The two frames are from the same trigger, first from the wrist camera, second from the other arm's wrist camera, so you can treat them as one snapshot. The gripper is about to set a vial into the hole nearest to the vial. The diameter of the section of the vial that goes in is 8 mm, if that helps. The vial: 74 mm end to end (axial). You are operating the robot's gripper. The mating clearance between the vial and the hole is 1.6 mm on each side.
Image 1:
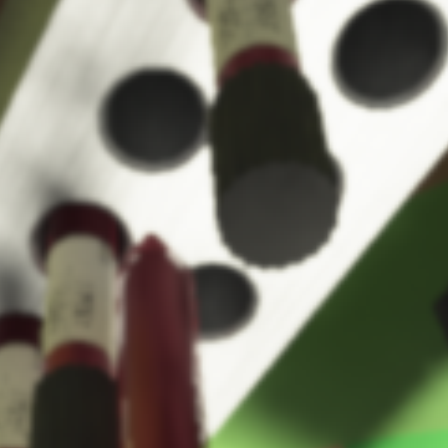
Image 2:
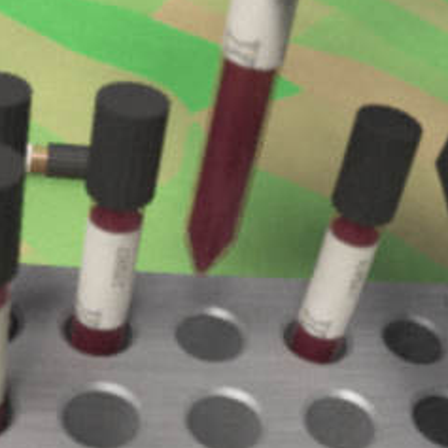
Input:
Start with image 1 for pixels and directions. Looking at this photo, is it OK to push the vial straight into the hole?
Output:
No. Move the vial 5 mm toward the camera. Then push it straight in.
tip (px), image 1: (151, 239)
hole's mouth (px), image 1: (155, 122)
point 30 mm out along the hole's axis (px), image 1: (161, 295)
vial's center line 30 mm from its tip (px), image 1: (164, 438)
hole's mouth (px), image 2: (210, 333)
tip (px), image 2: (199, 273)
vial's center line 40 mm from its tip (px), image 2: (258, 28)
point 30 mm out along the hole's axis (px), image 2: (250, 180)
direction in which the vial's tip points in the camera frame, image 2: [-0.11, 0.84, 0.54]
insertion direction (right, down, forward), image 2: [-0.09, 0.85, 0.52]
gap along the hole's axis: 14 mm
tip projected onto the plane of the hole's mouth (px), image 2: (183, 340)
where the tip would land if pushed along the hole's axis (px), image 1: (149, 163)
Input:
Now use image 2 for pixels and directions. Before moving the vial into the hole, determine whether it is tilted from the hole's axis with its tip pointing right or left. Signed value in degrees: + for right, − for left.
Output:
-0.9
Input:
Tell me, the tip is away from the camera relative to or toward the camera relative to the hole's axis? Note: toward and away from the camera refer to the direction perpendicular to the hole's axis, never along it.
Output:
toward
